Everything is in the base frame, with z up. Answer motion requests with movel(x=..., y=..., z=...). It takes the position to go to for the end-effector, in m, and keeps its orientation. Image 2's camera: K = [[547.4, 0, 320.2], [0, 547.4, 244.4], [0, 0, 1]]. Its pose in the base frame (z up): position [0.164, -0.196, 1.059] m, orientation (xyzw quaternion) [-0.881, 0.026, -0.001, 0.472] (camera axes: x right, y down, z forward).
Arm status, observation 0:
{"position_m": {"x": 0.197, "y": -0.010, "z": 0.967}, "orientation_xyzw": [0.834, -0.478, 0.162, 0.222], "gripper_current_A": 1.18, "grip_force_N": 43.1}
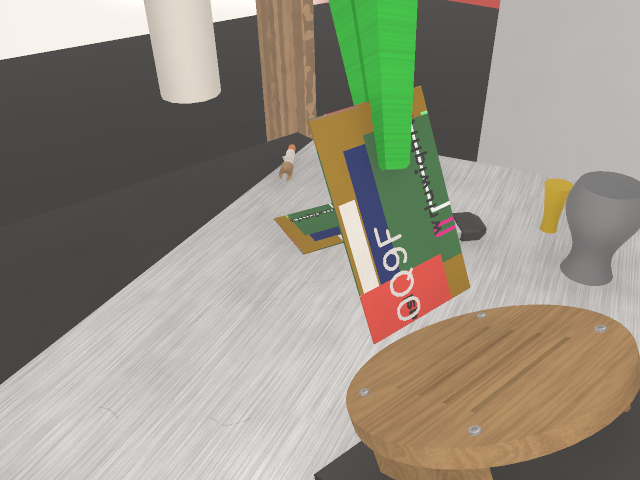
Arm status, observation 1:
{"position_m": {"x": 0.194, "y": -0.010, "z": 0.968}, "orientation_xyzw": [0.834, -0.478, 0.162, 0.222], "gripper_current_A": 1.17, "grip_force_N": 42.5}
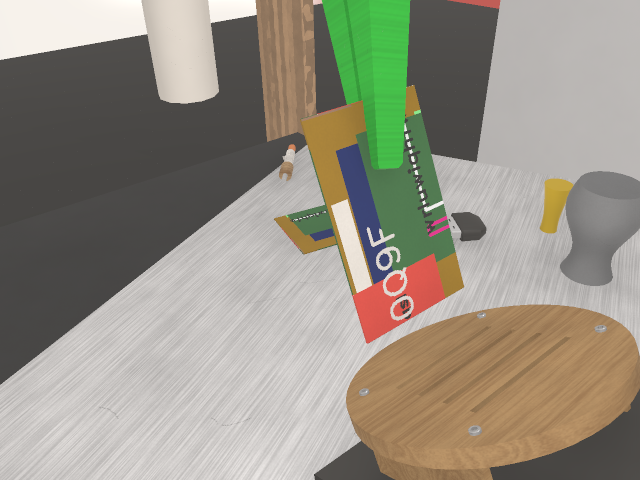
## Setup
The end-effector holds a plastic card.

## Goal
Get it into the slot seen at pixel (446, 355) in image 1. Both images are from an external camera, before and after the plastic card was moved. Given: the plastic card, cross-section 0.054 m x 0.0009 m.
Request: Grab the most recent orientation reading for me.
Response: [0.834, -0.478, 0.162, 0.222]
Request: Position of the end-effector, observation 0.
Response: {"x": 0.197, "y": -0.010, "z": 0.967}
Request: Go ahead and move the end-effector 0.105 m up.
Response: movel(x=0.194, y=-0.010, z=1.073)
